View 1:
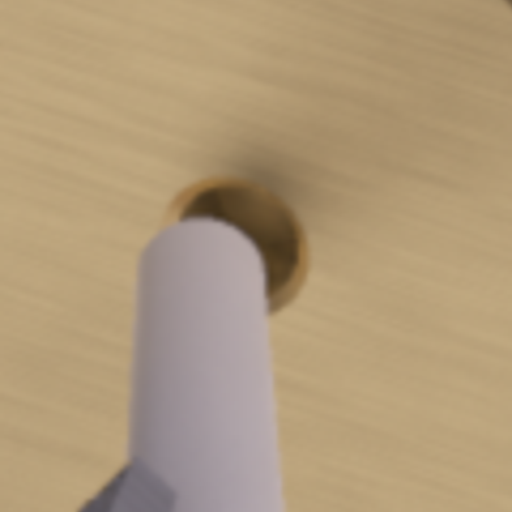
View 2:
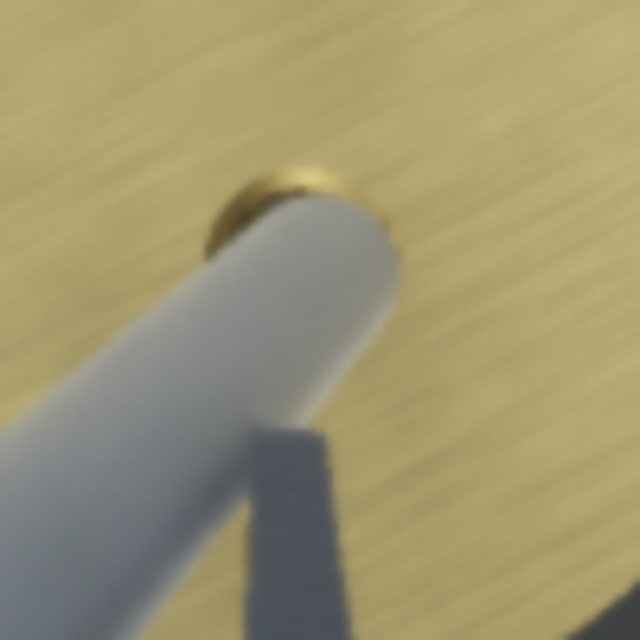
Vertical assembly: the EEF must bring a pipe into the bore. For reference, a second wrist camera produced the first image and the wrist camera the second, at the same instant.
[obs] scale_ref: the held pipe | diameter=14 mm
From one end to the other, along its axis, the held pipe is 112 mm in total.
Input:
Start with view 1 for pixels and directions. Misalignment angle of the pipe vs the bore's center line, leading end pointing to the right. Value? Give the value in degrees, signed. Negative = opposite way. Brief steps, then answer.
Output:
Leading end at (200, 277)
30 mm back along its center line: (202, 416)
If it were straight, that would be at (108, 412)
The difference has a component of 89.9 px to the right
At about 10.05 px/mm, that's 89.9 / 10.05 = 8.9 mm
Its rear end leans asin(8.9 / 30) = 17° that way, so its leading end points to the left
=> -17
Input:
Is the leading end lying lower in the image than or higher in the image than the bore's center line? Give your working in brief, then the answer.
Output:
Leading end at (200, 277), bore at (233, 249)
Gap along the axis ≈ 10.5 mm
Pushed straight in, it lands at (226, 238)
Its miss has a component of 11.1 px toward the top of the picture
Scale that way ≈ 7.94 px/mm
Offset = 11.1 / 7.94 = 1.4 mm
=> Higher
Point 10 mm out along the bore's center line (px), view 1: (208, 287)
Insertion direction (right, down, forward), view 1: [0.19, -0.50, 0.85]
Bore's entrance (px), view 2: (301, 266)
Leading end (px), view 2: (320, 274)
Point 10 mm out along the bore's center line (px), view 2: (303, 267)
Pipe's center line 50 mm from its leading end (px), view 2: (171, 427)
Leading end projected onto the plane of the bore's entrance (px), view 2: (317, 272)
